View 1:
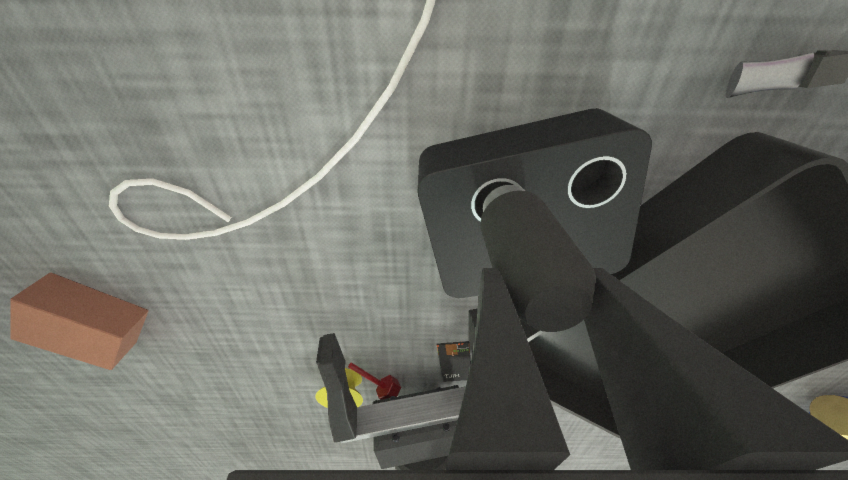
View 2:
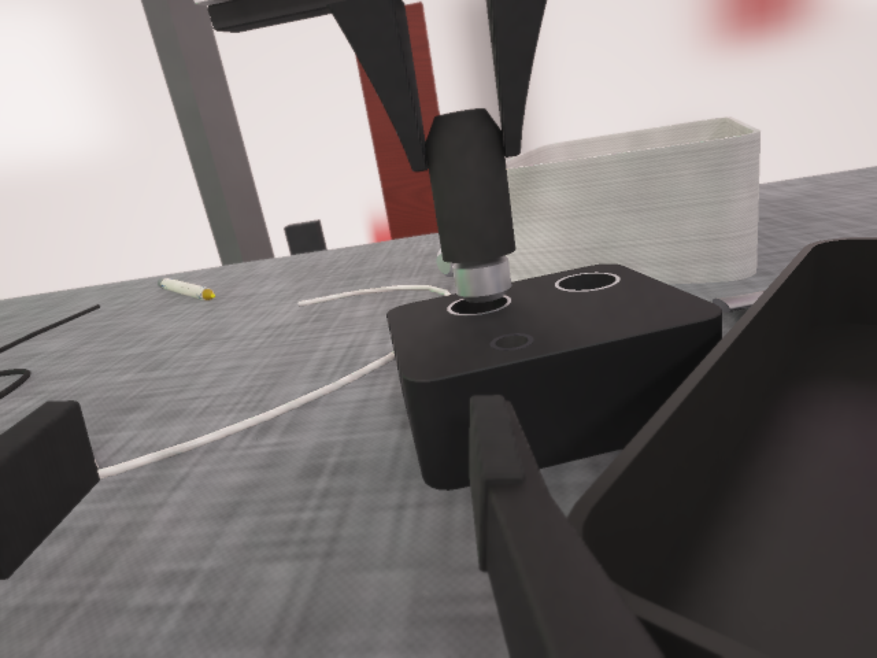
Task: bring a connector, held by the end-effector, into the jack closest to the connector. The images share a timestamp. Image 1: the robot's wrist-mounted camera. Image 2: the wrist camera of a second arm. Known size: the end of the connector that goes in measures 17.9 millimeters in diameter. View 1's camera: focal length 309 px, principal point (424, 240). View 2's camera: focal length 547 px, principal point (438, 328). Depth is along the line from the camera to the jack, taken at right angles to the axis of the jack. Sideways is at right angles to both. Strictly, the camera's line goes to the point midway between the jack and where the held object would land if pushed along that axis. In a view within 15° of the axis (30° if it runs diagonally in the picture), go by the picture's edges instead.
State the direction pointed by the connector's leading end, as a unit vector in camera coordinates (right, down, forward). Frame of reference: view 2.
[0.16, 0.94, 0.29]

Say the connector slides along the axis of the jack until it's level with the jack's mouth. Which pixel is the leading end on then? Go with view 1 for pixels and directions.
(503, 201)

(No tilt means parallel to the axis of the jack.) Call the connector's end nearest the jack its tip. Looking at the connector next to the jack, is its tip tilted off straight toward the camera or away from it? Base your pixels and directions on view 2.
Its tip is tilted off toward the camera.

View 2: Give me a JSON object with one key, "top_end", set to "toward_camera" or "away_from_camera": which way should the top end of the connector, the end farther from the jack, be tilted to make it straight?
{"top_end": "toward_camera"}

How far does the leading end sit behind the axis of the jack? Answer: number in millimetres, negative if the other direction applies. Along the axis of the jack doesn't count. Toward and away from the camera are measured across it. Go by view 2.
+0.7

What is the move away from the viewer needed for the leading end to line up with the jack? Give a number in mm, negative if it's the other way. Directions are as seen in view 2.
-0.7

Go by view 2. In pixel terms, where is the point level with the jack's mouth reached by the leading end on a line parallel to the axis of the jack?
(485, 302)

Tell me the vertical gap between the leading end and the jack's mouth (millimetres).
1.9

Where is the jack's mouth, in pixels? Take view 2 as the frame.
(479, 304)

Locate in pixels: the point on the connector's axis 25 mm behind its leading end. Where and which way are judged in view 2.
(474, 219)

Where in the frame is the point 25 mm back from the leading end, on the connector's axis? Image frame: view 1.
(522, 238)

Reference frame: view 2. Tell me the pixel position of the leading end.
(484, 297)

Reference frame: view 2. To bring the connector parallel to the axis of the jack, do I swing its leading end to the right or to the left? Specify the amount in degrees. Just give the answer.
0 degrees

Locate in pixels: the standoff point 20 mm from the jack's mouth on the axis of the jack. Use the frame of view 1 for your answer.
(509, 231)

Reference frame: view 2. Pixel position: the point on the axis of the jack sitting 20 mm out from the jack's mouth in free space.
(470, 243)

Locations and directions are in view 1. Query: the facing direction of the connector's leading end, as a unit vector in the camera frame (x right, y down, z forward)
[0.00, -0.54, 0.84]

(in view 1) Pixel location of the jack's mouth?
(498, 203)

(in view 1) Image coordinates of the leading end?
(504, 203)
